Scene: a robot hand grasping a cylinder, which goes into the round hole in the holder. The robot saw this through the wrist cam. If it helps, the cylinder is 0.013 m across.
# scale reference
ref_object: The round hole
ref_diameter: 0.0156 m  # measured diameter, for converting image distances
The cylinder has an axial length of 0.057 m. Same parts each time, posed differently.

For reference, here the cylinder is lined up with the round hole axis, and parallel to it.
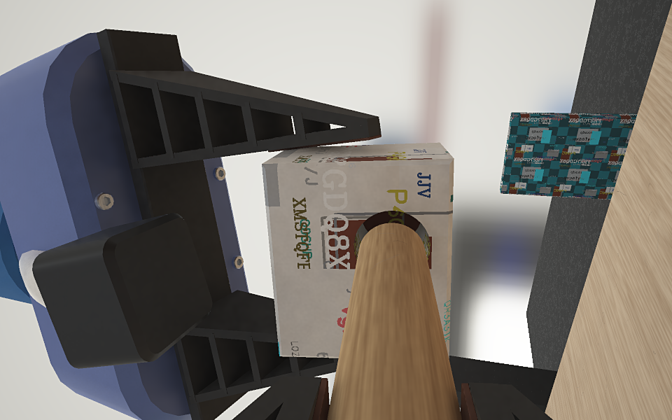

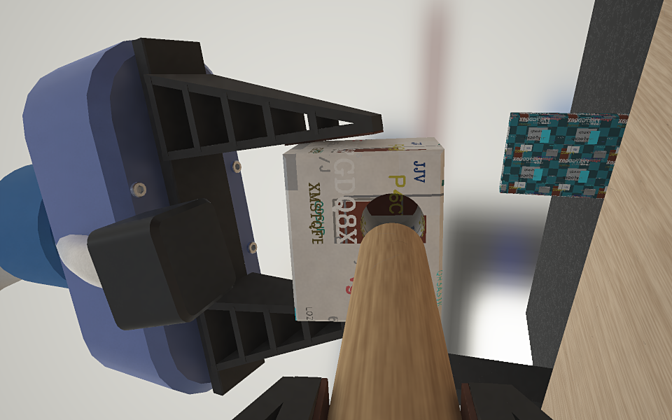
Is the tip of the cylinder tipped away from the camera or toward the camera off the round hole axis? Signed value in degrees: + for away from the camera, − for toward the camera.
0
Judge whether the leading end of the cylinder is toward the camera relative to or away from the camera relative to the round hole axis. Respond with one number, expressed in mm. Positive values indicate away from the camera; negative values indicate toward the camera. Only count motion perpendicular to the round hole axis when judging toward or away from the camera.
-1
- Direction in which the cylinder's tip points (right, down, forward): [0.12, -0.27, 0.95]

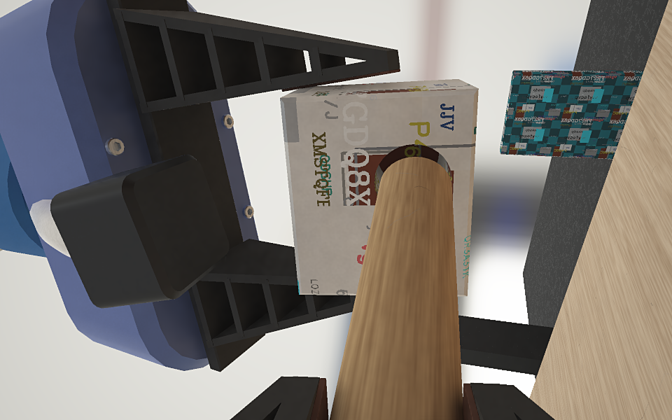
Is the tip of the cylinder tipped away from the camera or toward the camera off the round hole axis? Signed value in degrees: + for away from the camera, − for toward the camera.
-12
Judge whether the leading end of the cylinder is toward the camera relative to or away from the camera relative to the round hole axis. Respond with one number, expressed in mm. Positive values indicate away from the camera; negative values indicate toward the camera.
-2
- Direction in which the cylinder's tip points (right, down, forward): [0.19, -0.55, 0.81]

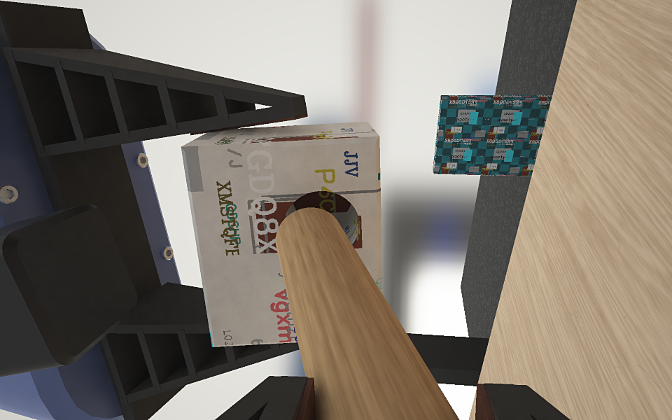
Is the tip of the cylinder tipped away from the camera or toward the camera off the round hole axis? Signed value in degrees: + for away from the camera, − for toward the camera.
-2
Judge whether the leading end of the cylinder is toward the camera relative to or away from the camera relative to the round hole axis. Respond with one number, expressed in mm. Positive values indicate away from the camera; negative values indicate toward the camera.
1
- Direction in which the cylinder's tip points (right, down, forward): [-0.21, -0.34, 0.92]

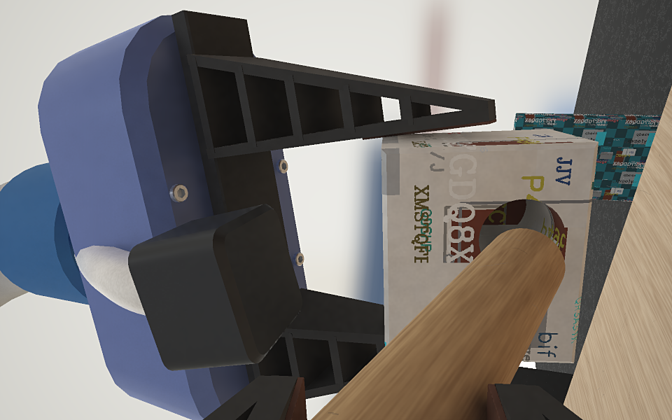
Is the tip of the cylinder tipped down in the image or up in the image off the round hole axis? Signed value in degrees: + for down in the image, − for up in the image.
-2
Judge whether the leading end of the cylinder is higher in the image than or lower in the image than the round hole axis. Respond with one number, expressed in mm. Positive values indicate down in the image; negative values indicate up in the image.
2
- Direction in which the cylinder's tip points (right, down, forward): [0.59, -0.25, 0.77]

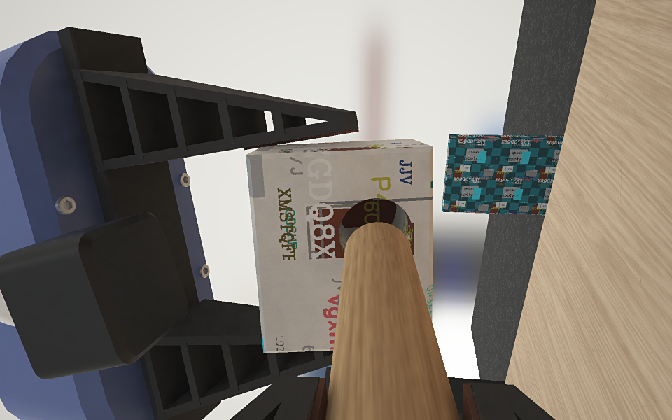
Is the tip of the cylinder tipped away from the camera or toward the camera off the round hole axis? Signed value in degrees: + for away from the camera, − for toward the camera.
-2
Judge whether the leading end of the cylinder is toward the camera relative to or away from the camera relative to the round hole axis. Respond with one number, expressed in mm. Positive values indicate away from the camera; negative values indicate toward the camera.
2
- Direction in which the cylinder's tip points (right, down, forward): [0.07, -0.27, 0.96]

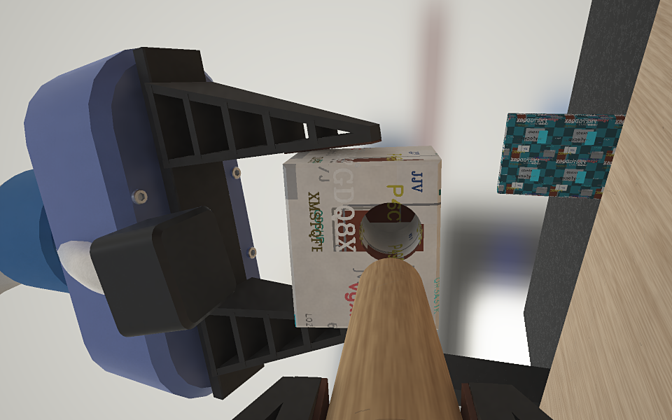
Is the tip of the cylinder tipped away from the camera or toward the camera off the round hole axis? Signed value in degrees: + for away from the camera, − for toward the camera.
9
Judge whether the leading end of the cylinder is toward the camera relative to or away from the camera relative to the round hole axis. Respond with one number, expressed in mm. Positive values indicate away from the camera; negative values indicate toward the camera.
4
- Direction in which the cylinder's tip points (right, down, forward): [0.12, -0.11, 0.99]

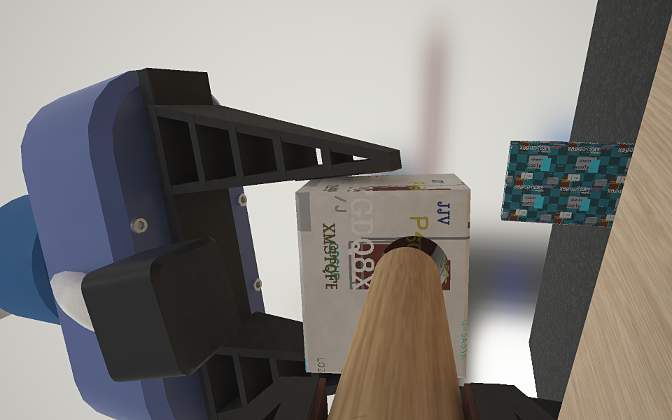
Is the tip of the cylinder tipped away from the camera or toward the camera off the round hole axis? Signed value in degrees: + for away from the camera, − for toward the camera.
3
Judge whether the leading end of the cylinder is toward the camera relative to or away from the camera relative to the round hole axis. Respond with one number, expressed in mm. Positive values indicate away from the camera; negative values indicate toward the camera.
-2
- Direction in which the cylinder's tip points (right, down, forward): [0.18, -0.16, 0.97]
